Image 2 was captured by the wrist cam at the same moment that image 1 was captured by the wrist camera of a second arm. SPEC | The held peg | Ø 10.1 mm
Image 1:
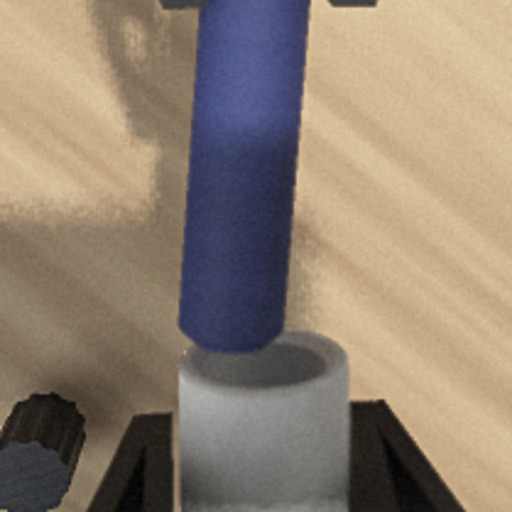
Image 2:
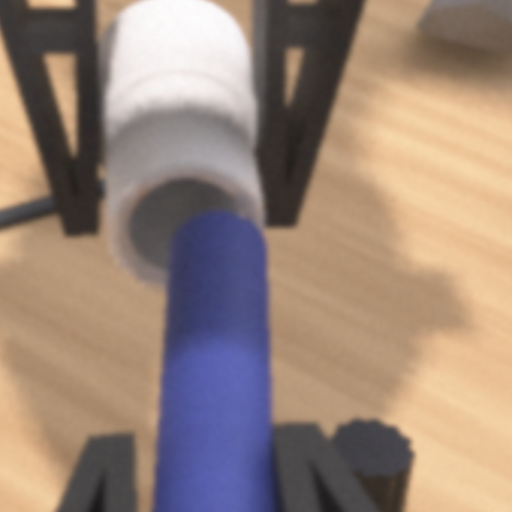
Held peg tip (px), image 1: (230, 339)
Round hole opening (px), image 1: (264, 356)
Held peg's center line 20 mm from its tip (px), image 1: (245, 135)
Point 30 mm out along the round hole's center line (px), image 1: (262, 49)
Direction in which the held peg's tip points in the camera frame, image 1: [-0.09, 0.99, 0.15]
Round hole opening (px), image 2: (186, 231)
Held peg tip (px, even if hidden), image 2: (218, 243)
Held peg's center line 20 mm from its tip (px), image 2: (216, 375)
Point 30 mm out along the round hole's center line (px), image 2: (204, 438)
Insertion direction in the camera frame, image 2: [-0.15, -0.41, 0.90]
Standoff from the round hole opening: 1.9 mm
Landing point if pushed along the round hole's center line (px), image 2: (217, 233)
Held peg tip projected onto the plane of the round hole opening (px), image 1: (230, 357)

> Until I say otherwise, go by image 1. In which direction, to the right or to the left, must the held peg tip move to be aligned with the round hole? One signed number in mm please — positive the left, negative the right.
-3.2

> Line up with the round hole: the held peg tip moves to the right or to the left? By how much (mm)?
3.2 mm right

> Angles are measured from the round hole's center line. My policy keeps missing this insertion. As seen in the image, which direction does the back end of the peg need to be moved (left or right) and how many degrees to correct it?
Left, 4.6 degrees

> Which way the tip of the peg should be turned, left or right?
It should be turned to the right.
